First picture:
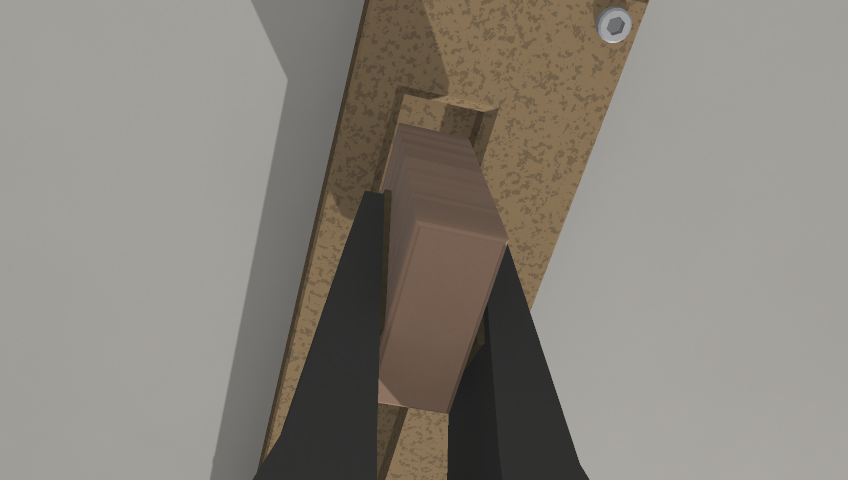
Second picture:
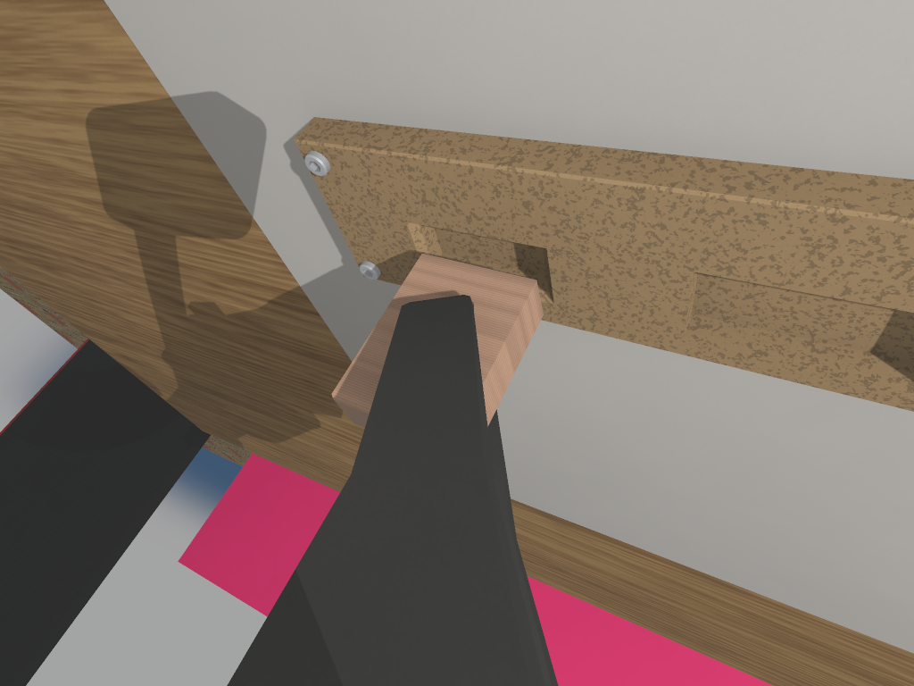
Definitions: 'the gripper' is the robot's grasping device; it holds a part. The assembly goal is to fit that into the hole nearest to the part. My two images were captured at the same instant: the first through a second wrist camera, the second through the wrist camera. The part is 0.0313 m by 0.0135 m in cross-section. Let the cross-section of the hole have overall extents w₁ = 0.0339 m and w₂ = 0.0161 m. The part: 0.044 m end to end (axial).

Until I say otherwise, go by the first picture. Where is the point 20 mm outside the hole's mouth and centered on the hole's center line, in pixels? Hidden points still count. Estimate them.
x=436, y=232
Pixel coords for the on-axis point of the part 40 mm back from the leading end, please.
x=431, y=310
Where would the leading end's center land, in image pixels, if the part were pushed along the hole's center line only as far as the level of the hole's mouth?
x=410, y=195
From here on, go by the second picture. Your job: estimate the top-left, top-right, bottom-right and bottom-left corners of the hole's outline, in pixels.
x=414, y=228, x=539, y=253, x=546, y=297, x=430, y=271
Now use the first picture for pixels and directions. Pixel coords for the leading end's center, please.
x=412, y=203
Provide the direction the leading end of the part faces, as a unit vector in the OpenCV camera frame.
[-0.08, -0.44, 0.89]
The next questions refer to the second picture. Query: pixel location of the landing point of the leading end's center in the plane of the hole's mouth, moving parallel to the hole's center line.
x=489, y=270
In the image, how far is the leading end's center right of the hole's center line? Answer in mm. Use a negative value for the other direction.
3.1
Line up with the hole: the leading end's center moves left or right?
Left
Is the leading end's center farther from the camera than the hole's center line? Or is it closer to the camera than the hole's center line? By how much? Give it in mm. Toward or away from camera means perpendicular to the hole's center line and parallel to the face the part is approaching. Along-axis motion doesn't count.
Farther, 0.5 mm
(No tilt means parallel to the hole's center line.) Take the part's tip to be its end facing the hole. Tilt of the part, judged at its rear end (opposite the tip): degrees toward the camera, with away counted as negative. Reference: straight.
-2°
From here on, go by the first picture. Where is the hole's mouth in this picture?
x=423, y=186
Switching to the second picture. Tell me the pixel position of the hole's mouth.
x=479, y=263
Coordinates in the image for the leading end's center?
x=483, y=281
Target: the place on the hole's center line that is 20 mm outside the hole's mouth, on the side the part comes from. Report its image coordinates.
x=444, y=323
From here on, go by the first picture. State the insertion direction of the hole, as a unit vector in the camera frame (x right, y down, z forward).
[-0.11, -0.47, 0.88]
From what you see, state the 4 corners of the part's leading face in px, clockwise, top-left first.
x=402, y=126, x=463, y=140, x=422, y=274, x=365, y=263
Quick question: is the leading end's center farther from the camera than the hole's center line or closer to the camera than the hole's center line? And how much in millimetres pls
Farther, 1.3 mm
